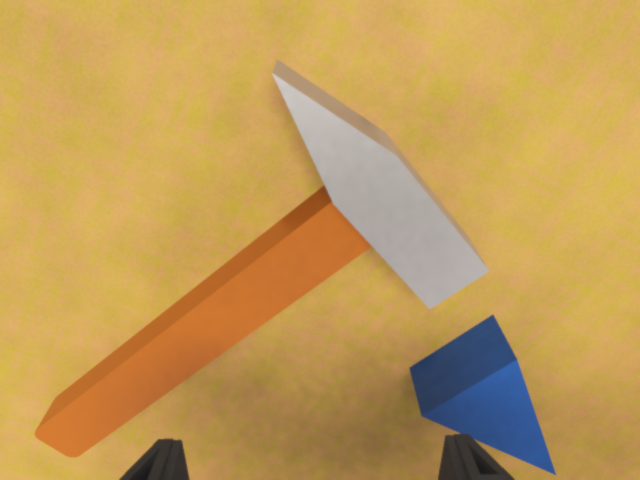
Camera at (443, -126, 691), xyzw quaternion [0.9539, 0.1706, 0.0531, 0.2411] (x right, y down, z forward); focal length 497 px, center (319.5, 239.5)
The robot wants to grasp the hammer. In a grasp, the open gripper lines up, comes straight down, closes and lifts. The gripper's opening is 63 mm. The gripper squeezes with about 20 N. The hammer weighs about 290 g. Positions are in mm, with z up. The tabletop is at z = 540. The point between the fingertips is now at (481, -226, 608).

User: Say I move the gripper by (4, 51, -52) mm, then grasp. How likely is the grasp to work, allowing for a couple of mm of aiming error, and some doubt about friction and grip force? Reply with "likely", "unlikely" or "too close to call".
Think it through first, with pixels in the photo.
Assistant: Open fingertips: (277, 202) and (490, 200)
Their height above the table: 17 mm
Way in: clear.
The fingers overlap it by 5 mm from their tips.
Width at the pads: 38 mm
Once gripped, the pads press on it head-on.
Weight: about 290 g
Center of mass: (364, 215), 10 mm horizontally from the middle of where it's gripped
The pads can hold that.
Answer: likely
